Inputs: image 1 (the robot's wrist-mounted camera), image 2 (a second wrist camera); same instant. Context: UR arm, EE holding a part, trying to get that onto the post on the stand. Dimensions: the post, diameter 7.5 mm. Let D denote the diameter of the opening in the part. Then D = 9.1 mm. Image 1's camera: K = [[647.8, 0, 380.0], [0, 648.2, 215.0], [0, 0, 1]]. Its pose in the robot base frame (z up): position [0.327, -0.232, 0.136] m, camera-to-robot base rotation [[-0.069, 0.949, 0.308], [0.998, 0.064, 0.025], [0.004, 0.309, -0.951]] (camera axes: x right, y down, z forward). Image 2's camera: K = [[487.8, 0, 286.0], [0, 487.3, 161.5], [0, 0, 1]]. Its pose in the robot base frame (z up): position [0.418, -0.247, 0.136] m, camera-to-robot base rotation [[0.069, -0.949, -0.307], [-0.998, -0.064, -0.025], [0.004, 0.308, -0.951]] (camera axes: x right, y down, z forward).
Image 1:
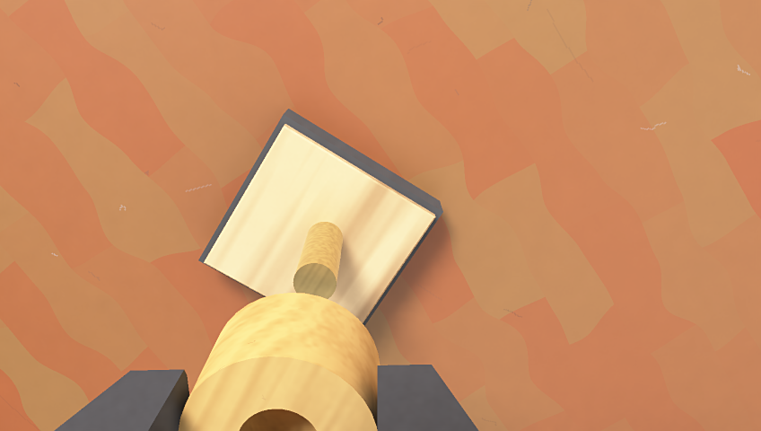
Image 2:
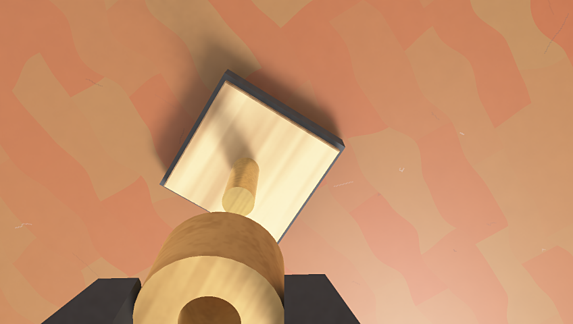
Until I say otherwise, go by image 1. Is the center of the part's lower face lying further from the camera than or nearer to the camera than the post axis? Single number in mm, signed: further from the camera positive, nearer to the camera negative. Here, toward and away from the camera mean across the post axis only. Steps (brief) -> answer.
Image 1: leading end at (297, 367), post at (314, 283)
Image 2: leading end at (221, 268), post at (238, 202)
Let g be the gap along the axis, d the offset away from image 1's camera, and s the offset to the right in image 1
s ≈ 0.2 mm
In image 1 it looks 11.2 mm out along the axis: 0.42 g + 0.91 d = 11.2
In image 2 it looks 11.8 mm out along the axis: 0.4 g - 0.92 d + 0.01 s = 11.8
Solving: g = 28.0 mm, d = -0.6 mm
=> -0.6

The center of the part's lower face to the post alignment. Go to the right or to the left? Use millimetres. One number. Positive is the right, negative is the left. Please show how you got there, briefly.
Leading end at (297, 367), post at (314, 283)
Gap along the axis ≈ 28.4 mm
Pushed straight on, it lands at (316, 279)
Its miss has a component of 1.0 px to the right
Scale that way ≈ 5.79 px/mm
Offset = 1.0 / 5.79 = 0.2 mm
=> -0.2

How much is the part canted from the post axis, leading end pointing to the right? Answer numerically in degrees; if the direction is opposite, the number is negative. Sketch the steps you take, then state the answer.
Leading end at (297, 367)
10 mm back along its center line: (286, 413)
If it were straight, that would be at (286, 412)
The difference has a component of 0.7 px to the left
At about 8.59 px/mm, that's 0.7 / 8.59 = 0.1 mm
Its back end leans asin(0.1 / 10) = 1° that way, so its leading end points to the right
=> 1
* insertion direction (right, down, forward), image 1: [0.00, -0.31, 0.95]
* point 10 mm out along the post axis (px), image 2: (233, 220)
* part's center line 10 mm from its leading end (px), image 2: (214, 301)
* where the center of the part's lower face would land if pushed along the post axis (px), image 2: (236, 204)
